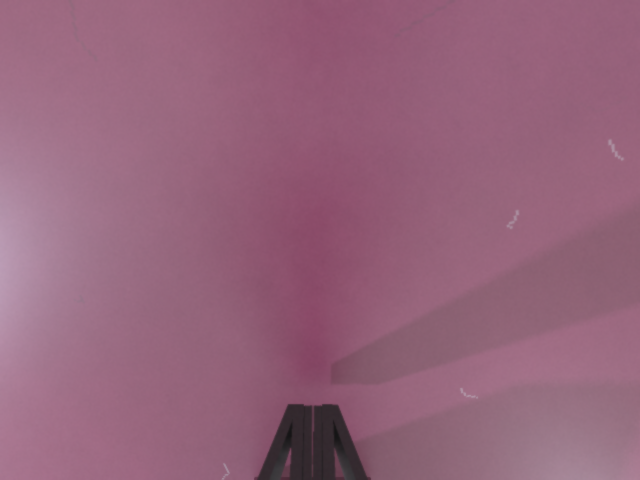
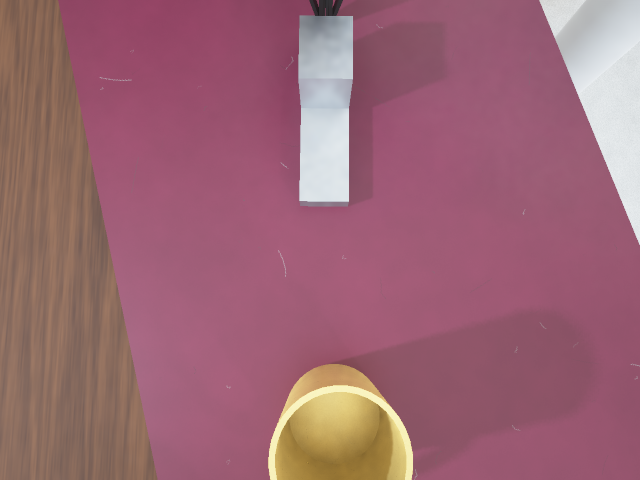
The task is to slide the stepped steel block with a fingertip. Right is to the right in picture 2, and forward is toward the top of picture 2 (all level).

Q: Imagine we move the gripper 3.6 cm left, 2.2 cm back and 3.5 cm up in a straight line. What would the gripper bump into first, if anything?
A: Nothing
